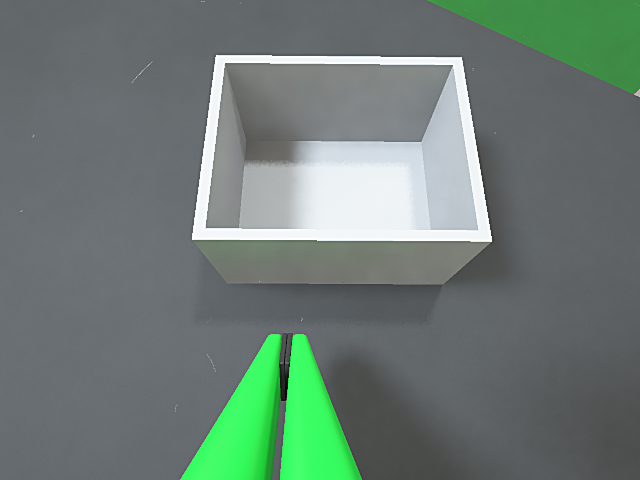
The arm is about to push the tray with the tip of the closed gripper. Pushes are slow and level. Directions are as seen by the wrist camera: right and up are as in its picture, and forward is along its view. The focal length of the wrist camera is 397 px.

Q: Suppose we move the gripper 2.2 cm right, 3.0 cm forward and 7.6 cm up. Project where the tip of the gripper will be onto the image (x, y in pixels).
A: [345, 153]

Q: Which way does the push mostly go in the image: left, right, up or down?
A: up

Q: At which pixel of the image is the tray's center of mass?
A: [336, 183]

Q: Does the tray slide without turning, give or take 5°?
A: Yes.

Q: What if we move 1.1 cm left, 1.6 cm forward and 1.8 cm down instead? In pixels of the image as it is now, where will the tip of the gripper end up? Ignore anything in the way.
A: [263, 386]

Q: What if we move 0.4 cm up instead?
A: [288, 340]
